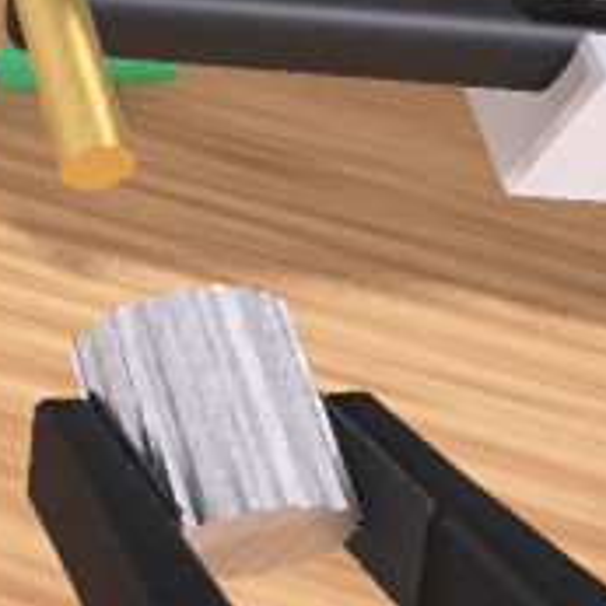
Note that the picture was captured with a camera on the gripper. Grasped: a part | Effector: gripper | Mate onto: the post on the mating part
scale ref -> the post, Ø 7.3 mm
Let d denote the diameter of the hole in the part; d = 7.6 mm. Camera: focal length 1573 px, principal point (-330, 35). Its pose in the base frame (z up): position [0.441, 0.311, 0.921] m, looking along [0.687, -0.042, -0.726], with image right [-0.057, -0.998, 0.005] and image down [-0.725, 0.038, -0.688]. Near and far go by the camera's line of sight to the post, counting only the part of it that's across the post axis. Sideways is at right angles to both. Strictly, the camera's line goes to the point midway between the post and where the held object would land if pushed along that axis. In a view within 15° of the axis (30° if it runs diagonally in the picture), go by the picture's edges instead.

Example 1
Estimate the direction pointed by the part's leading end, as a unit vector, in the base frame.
[0.99, 0.05, 0.12]
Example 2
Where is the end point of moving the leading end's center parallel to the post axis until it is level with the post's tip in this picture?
(126, 168)
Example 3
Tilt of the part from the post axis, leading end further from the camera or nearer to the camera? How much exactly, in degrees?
5.3 degrees nearer
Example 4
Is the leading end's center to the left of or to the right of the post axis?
Right
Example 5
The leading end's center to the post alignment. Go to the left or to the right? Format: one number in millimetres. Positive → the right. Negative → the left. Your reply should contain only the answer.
-2.5
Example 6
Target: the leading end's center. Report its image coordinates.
(176, 334)
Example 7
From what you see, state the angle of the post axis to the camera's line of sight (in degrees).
56.3
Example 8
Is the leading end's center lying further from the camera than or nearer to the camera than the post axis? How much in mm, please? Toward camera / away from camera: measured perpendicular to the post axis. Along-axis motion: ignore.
1.5 mm further
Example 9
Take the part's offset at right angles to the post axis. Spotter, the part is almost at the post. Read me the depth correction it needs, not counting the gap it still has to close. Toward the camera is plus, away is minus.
+1.5 mm
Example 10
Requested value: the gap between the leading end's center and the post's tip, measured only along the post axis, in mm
18.6
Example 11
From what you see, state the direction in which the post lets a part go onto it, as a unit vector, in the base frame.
[1.00, 0.00, 0.04]
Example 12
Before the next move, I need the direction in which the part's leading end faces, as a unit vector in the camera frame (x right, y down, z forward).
[-0.10, -0.80, 0.59]
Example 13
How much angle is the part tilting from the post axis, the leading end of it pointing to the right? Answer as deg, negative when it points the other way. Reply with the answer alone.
-0.7
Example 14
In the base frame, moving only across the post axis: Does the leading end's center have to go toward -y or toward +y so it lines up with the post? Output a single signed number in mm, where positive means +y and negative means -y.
+2.9
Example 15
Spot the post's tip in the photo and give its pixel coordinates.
(98, 167)
